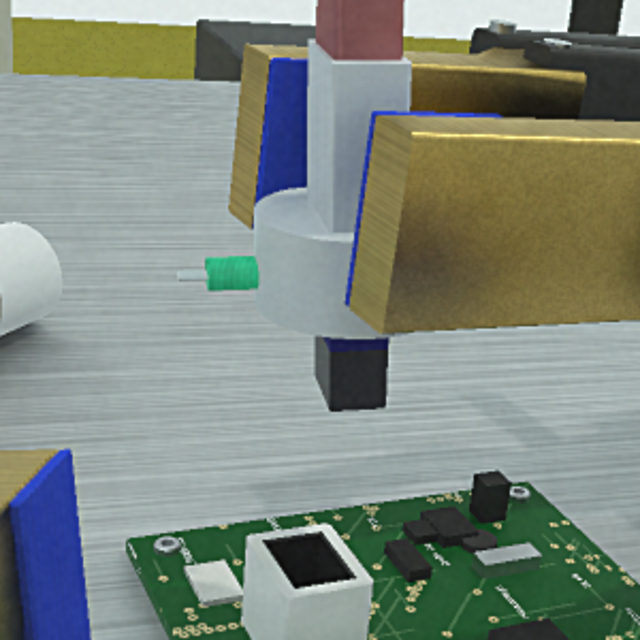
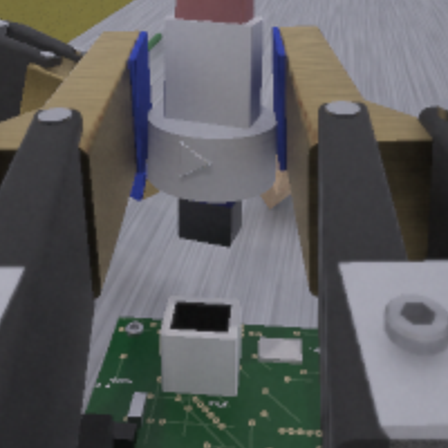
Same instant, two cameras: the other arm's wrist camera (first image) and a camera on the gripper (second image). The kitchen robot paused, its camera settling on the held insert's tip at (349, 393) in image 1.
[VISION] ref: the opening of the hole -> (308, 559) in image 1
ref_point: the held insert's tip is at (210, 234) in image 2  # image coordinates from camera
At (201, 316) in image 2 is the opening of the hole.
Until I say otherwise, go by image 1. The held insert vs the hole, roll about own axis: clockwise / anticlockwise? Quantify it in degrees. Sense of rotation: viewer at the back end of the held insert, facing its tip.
Clockwise, 12.4 deg
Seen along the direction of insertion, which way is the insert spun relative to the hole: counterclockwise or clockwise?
It's spun clockwise.
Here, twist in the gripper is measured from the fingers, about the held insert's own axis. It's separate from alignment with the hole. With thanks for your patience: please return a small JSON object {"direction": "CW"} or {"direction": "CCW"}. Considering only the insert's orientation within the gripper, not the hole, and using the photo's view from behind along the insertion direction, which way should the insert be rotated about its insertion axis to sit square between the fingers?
{"direction": "CCW"}
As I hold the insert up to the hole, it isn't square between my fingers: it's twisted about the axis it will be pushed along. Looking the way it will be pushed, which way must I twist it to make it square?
Counterclockwise
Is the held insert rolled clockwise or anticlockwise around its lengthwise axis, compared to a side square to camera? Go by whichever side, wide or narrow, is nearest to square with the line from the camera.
Anticlockwise
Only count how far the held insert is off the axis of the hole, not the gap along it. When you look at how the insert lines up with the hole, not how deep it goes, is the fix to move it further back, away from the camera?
No
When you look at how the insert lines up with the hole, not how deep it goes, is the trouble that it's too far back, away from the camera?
Yes
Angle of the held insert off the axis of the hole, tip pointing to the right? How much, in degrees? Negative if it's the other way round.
+3.7
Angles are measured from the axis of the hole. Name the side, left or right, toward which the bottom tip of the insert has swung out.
right
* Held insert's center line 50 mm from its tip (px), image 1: (358, 25)
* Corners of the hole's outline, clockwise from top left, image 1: (265, 541), (320, 533), (353, 577), (296, 587)
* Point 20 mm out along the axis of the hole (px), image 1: (319, 434)
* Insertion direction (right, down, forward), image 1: [-0.10, 0.91, 0.40]
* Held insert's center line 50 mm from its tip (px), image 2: (215, 3)
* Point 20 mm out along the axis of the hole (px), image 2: (199, 238)
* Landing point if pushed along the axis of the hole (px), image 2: (211, 333)
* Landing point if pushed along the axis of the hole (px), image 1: (335, 543)
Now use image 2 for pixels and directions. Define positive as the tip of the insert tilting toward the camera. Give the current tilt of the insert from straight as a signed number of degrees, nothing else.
3.1
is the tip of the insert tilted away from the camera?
no
